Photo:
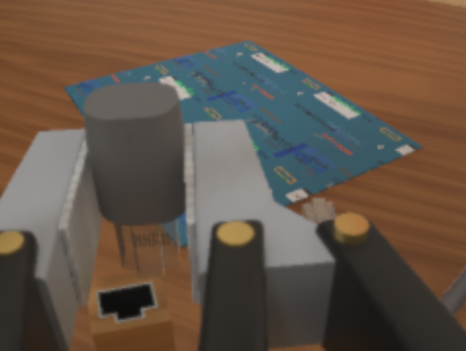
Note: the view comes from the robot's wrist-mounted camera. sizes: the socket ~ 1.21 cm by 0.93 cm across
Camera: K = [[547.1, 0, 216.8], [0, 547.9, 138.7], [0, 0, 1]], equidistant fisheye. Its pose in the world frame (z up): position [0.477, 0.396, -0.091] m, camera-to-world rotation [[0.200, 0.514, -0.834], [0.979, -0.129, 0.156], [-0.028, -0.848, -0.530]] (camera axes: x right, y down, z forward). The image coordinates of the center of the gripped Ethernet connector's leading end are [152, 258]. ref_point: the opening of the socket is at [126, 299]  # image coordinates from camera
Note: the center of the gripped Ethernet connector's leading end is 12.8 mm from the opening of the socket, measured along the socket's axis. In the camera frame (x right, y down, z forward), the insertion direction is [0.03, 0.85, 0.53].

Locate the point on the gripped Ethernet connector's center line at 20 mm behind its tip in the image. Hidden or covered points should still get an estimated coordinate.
[141, 183]

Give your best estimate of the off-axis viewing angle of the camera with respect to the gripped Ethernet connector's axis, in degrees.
44.1

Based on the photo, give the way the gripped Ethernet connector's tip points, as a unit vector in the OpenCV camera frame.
[0.02, 0.83, 0.56]

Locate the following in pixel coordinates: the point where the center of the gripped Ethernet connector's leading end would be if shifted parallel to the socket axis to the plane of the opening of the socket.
[158, 299]

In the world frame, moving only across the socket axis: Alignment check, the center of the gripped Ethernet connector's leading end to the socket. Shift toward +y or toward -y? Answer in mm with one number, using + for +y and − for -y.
-7.1

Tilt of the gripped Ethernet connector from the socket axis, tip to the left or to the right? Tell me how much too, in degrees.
0.3 deg right

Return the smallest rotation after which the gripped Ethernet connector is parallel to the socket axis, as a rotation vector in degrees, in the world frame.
[0, -2, 0]

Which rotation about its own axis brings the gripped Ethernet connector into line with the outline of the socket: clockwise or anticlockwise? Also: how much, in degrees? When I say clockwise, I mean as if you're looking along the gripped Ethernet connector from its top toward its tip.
11.8 deg anticlockwise

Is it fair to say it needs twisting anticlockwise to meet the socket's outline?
Yes

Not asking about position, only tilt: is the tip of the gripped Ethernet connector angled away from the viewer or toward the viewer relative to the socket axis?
Away

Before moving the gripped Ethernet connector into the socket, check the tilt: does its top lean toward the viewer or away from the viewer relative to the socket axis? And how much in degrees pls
2.0 deg toward

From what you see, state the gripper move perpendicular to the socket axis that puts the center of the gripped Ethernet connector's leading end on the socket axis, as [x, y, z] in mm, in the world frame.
[-1.3, -7.1, 0.0]

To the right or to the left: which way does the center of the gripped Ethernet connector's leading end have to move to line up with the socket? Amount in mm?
7.1 mm left

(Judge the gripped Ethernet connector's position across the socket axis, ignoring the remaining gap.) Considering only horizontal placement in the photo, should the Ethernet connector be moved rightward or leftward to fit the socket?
It should be moved leftward.

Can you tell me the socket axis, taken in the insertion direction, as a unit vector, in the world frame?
[0.00, 0.00, -1.00]
